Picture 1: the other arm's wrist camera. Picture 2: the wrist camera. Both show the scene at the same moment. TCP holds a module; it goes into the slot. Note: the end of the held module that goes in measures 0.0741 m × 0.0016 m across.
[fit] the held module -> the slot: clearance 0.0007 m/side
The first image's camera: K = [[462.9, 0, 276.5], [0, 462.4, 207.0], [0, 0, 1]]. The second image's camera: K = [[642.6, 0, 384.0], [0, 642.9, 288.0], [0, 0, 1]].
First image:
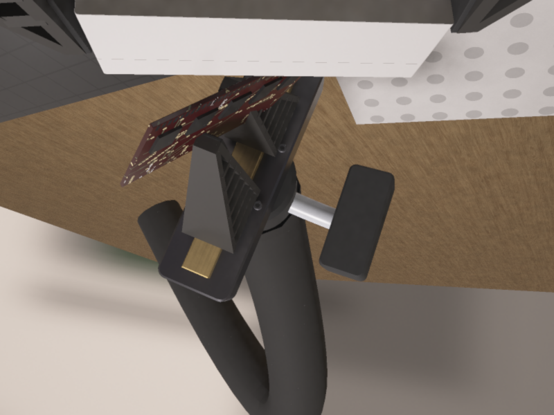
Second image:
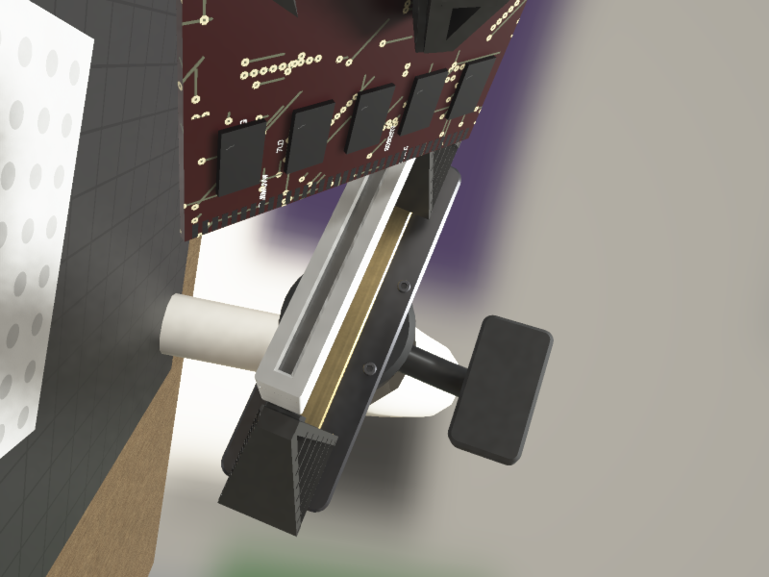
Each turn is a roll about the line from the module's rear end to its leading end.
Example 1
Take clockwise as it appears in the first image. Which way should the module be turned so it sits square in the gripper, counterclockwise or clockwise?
counterclockwise
